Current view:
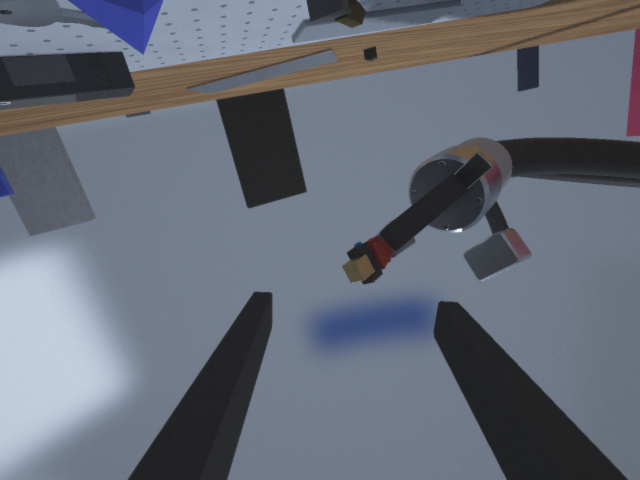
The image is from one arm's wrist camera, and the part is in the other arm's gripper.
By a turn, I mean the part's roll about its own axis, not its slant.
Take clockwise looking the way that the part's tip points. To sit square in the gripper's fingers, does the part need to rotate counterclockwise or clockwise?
Clockwise
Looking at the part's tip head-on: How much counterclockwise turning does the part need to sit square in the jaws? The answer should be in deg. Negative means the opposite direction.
19
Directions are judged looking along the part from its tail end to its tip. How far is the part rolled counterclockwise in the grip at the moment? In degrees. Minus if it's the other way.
19
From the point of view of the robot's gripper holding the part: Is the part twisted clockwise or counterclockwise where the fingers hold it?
Counterclockwise
